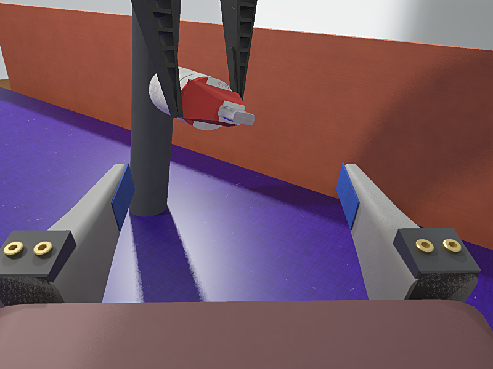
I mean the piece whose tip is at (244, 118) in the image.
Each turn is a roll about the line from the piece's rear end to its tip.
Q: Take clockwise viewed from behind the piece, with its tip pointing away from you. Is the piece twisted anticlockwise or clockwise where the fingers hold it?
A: Anticlockwise
